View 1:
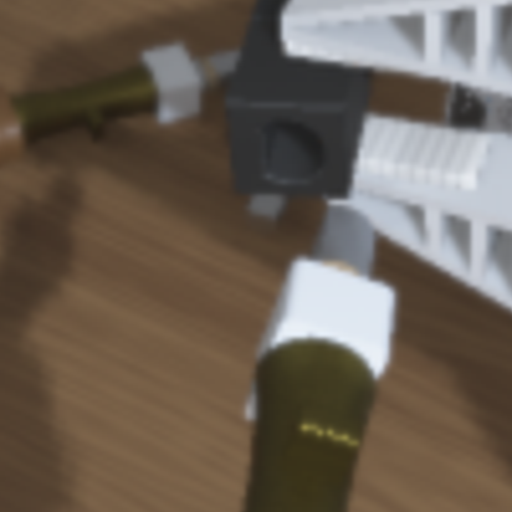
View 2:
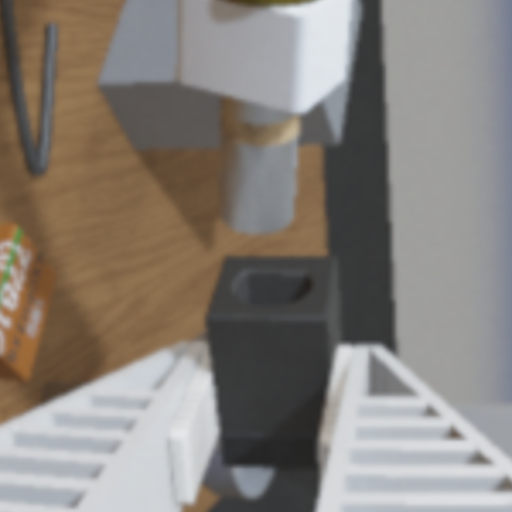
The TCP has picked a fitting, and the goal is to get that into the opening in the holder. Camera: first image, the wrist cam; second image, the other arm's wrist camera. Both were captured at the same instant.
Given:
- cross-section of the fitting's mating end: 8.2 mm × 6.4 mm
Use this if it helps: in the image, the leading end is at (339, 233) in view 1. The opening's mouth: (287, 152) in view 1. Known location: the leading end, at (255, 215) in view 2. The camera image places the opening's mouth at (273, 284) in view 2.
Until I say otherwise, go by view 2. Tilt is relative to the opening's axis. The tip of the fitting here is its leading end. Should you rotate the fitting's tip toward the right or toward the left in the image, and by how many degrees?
Toward the right, 5°

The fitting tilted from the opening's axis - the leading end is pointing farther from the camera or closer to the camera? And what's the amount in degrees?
farther, 3 deg

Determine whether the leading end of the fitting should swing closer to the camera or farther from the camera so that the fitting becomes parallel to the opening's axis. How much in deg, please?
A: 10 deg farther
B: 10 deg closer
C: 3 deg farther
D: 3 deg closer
D

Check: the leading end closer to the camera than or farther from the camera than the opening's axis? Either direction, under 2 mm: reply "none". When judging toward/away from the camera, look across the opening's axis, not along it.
closer

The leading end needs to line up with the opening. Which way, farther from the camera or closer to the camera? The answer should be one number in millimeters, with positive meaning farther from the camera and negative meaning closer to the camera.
8.1

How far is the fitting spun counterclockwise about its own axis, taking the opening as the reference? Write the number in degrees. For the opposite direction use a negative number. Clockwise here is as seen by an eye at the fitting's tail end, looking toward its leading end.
-20

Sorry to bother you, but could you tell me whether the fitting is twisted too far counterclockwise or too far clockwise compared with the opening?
Clockwise
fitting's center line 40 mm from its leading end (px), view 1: (300, 479)
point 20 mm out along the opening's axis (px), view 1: (258, 265)
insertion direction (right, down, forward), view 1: [0.09, -0.67, 0.74]
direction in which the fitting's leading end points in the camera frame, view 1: [0.05, -0.59, 0.80]
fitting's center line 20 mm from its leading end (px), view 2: (262, 44)
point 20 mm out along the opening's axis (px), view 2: (262, 133)
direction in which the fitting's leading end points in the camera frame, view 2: [-0.09, 0.90, 0.42]
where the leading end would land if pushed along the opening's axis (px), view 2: (264, 322)
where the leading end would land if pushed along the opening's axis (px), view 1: (355, 156)
